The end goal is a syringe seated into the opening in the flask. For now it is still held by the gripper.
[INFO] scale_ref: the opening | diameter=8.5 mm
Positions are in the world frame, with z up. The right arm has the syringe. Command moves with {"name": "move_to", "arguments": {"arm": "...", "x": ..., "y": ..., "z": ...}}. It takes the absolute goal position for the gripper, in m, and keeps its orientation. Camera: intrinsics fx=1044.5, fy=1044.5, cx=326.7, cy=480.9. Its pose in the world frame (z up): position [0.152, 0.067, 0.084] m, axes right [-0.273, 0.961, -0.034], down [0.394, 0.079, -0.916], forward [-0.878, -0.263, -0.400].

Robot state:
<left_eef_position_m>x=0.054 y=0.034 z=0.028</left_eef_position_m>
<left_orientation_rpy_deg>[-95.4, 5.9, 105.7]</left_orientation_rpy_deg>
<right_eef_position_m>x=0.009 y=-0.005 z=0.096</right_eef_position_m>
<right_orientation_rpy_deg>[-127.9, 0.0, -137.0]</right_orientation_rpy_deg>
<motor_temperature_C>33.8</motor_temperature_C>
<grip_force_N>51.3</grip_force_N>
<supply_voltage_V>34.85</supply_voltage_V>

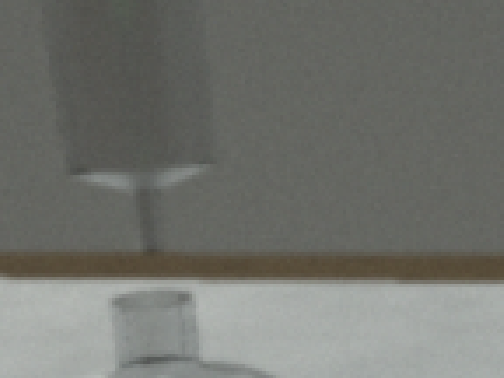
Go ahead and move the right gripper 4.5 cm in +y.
{"name": "move_to", "arguments": {"arm": "right", "x": 0.009, "y": 0.040, "z": 0.096}}
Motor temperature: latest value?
33.8 C
